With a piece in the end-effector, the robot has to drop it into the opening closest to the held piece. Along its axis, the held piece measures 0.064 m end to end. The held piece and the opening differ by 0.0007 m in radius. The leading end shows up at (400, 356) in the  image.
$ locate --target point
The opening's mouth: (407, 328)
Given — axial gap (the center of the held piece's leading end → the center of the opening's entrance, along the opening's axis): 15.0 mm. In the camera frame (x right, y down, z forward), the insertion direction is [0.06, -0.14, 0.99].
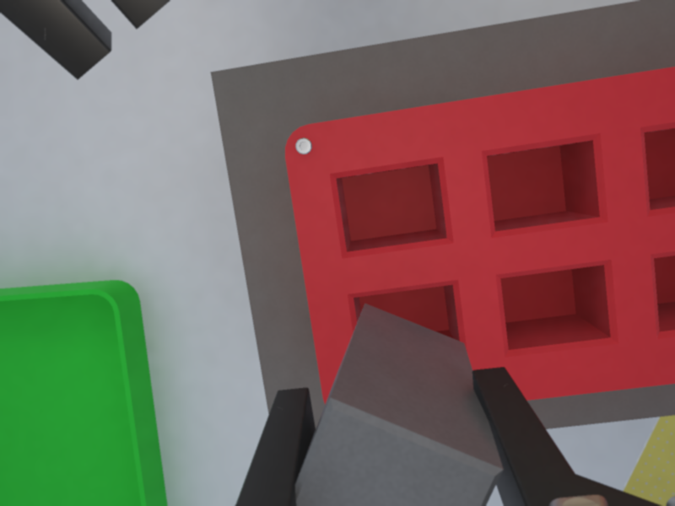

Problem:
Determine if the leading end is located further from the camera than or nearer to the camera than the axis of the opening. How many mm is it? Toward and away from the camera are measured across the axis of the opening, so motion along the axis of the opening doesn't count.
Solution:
Further, 2.7 mm

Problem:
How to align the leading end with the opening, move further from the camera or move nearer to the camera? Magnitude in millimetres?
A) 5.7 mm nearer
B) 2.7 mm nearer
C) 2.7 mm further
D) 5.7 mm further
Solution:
B

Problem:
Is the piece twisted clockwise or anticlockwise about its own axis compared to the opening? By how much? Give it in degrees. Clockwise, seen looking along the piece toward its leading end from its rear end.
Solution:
Clockwise, 29 deg

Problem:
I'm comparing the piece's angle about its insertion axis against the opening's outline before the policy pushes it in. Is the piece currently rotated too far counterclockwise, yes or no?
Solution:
No.

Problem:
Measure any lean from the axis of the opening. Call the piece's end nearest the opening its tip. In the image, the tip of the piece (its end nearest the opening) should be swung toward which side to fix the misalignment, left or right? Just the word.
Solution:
left

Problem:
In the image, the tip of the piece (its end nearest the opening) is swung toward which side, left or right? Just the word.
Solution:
right

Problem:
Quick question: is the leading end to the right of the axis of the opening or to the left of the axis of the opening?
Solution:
Left

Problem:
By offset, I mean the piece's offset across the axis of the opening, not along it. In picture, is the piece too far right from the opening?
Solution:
No

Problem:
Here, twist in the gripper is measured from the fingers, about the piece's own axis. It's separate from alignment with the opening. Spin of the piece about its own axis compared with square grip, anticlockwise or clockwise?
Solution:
Clockwise
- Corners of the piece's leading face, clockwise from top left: (367, 307), (458, 344), (432, 404), (343, 367)
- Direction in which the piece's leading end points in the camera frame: [0.13, -0.14, 0.98]
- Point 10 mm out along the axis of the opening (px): (410, 338)
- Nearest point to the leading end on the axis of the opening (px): (411, 343)
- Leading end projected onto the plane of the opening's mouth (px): (397, 339)
